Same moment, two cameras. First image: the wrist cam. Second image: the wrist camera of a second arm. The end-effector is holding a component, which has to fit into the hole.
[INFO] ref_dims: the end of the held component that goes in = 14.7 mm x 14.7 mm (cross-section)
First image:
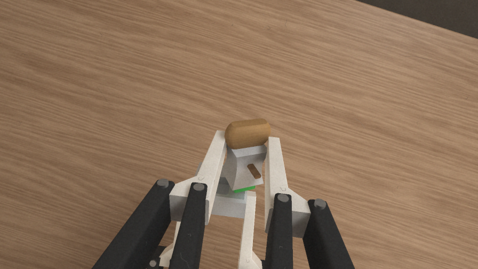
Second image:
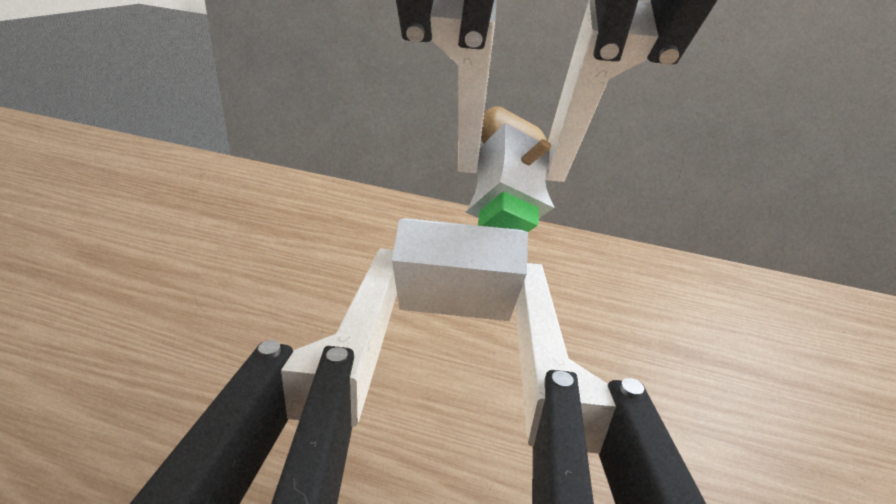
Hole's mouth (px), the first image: (217,184)
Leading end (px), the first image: (240,183)
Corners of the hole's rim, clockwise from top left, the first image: (208,175), (231,178), (228,195), (203,191)
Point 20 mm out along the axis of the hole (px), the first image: (218,161)
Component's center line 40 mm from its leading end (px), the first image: (248,133)
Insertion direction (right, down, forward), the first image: [-0.08, 0.85, 0.53]
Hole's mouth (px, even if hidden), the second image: (457,241)
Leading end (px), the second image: (507,227)
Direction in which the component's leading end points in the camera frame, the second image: [-0.12, 0.86, -0.50]
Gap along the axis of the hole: 6 mm
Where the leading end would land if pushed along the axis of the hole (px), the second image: (506,242)
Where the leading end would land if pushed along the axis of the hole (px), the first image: (239,190)
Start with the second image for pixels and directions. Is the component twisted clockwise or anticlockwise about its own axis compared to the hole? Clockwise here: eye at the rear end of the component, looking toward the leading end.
Anticlockwise
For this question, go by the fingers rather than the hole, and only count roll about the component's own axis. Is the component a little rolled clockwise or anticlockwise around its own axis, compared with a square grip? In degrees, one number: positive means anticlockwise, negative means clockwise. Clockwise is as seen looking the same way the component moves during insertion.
28
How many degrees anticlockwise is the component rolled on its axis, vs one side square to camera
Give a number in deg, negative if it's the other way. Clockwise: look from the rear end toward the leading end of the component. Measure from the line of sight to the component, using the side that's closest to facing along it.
34
